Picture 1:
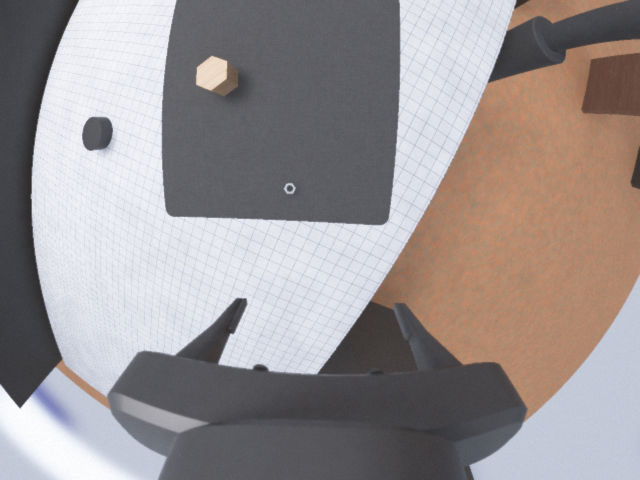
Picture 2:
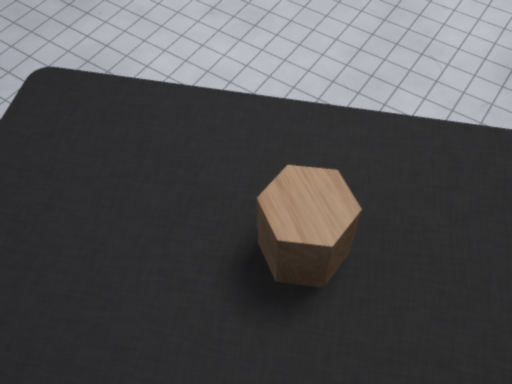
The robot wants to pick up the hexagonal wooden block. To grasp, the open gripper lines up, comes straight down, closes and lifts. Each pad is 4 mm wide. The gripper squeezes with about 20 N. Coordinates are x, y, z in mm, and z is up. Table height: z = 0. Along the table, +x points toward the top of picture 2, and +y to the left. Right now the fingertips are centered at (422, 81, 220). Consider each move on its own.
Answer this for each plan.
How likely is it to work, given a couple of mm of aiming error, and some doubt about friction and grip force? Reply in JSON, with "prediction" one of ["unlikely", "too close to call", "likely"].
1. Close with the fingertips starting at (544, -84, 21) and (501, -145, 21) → {"prediction": "likely"}
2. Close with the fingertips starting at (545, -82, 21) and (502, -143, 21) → {"prediction": "likely"}
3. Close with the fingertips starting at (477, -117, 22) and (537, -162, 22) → {"prediction": "unlikely"}
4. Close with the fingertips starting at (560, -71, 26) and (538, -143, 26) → {"prediction": "unlikely"}
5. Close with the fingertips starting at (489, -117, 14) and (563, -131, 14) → {"prediction": "too close to call"}
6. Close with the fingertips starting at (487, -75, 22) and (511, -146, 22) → {"prediction": "unlikely"}
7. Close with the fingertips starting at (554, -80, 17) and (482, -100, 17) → {"prediction": "unlikely"}
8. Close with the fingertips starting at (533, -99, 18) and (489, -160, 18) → {"prediction": "unlikely"}
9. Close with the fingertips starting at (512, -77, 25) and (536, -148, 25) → {"prediction": "likely"}
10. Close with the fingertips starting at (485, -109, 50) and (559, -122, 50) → {"prediction": "unlikely"}
